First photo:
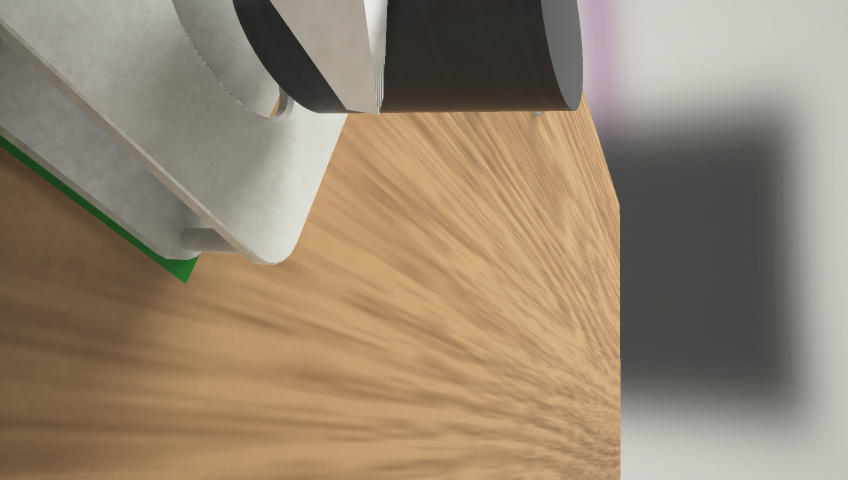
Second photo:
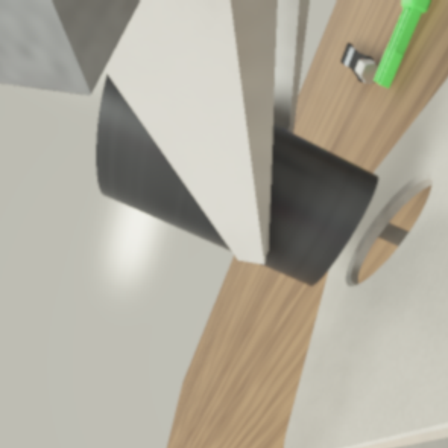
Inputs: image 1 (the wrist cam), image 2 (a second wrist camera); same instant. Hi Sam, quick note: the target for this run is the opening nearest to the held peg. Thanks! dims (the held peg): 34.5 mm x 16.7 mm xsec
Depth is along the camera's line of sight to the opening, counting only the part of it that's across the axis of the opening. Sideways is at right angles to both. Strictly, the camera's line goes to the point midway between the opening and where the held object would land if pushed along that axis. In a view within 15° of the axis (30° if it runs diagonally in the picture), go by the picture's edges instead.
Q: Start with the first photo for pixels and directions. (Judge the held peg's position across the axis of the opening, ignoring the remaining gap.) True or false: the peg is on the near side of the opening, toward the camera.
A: False
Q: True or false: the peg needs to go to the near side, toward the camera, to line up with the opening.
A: True
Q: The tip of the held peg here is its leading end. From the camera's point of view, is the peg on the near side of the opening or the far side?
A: The far side.
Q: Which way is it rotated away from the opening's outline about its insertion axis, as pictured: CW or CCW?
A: CCW
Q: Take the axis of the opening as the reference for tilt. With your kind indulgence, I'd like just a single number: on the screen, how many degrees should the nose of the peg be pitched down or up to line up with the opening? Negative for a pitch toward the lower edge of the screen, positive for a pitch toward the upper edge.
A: -2°
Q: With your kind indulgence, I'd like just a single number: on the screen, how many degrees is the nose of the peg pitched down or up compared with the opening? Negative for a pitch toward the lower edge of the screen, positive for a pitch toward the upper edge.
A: +2°
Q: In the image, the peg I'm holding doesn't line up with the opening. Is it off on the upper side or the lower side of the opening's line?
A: lower
